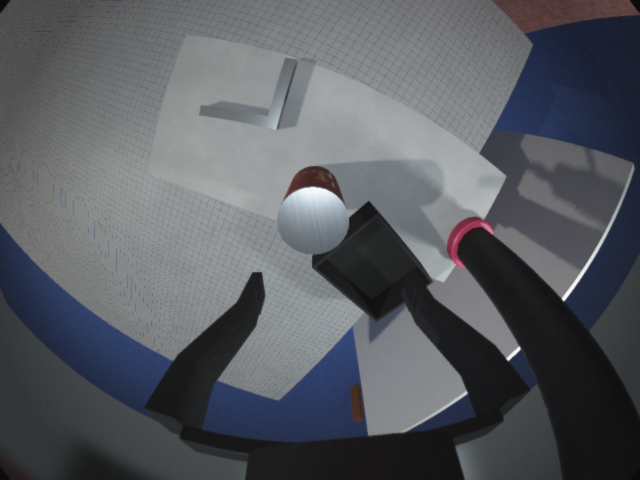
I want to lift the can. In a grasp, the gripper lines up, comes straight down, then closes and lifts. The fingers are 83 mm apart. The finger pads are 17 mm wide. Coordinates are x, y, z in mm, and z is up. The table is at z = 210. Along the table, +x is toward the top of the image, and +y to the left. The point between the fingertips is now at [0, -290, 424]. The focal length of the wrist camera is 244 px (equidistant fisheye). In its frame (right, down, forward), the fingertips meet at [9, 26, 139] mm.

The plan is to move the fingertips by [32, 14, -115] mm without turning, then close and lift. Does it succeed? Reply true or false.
false

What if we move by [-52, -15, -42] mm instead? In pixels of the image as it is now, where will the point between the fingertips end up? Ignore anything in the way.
[347, 303]

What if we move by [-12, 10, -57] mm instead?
[317, 253]

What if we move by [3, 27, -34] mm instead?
[293, 251]

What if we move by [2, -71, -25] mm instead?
[431, 257]

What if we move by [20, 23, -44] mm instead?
[298, 223]

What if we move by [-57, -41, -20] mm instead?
[381, 325]

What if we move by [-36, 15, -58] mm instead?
[312, 277]

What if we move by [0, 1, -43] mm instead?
[330, 249]
